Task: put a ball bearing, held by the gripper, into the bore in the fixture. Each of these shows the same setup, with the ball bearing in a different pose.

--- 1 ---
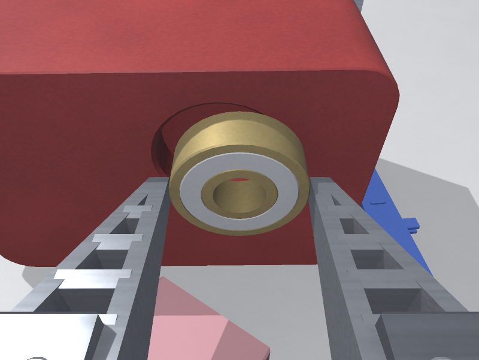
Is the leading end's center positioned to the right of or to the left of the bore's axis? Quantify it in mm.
right, 4.0 mm
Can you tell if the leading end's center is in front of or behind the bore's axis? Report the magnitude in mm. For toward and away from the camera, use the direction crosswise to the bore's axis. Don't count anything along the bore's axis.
in front, 0.1 mm
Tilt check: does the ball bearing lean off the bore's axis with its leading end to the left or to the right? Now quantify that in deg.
0°

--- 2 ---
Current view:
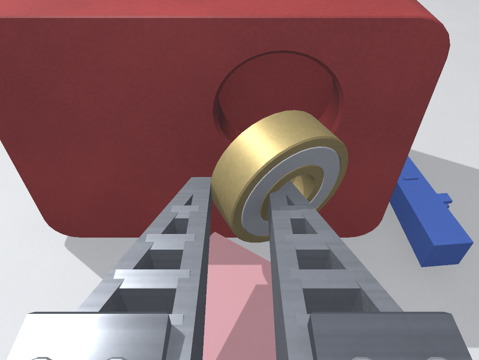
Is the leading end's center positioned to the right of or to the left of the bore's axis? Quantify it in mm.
left, 3.4 mm
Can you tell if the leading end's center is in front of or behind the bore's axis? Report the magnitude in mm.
behind, 4.2 mm
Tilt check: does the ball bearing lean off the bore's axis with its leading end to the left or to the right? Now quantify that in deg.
left, 28°

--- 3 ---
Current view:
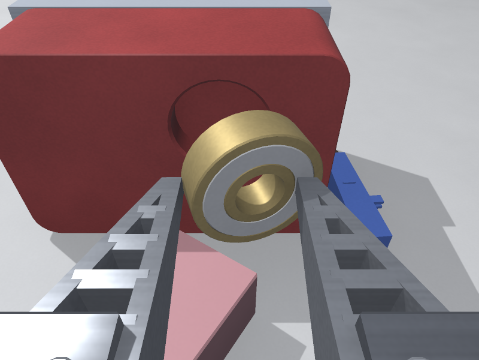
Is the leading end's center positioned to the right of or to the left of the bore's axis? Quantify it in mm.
right, 6.3 mm
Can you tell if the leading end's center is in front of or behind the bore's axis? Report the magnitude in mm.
in front, 8.5 mm
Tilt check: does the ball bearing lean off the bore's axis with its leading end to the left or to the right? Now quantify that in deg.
left, 19°

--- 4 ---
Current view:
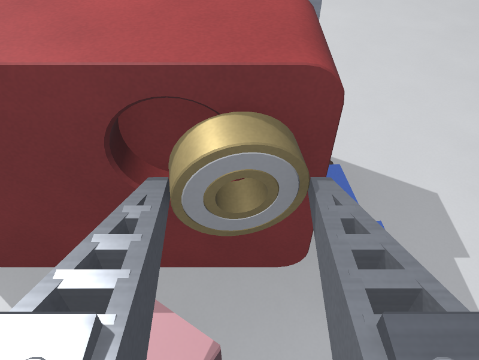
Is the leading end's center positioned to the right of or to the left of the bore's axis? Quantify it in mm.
right, 13.1 mm
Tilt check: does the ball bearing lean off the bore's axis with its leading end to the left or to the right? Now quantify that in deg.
left, 10°

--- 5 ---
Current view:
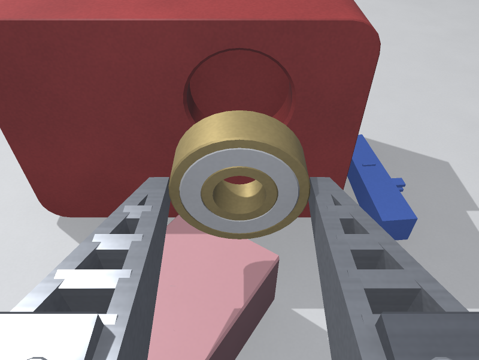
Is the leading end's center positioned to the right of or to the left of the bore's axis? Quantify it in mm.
0.0 mm
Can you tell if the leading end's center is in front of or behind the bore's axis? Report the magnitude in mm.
0.0 mm
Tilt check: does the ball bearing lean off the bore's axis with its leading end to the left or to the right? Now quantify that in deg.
0°

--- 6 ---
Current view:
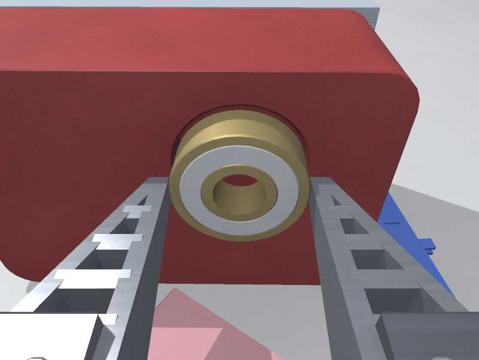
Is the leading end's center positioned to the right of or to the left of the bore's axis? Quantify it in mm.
right, 0.1 mm
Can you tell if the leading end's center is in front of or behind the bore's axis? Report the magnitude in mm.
0.0 mm
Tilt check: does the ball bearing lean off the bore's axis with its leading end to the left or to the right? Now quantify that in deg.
right, 1°

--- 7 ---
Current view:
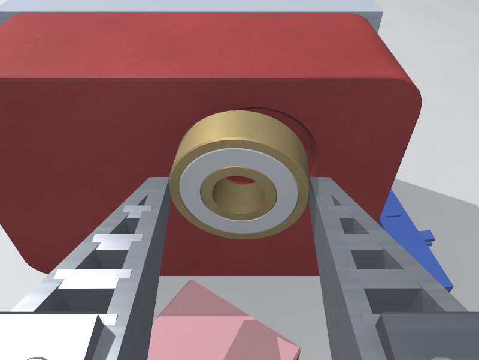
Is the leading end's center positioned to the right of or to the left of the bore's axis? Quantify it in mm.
left, 2.6 mm
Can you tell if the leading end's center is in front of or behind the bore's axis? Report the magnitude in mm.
in front, 3.4 mm
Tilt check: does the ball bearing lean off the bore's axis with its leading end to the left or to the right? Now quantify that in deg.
right, 4°

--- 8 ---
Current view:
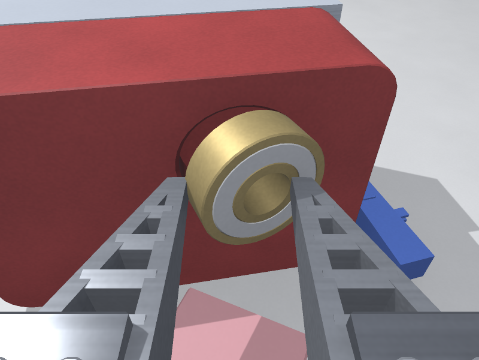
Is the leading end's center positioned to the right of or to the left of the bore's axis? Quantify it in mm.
right, 0.7 mm
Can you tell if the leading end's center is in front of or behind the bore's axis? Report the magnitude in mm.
in front, 2.7 mm
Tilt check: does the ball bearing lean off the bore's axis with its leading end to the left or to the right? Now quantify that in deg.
left, 16°
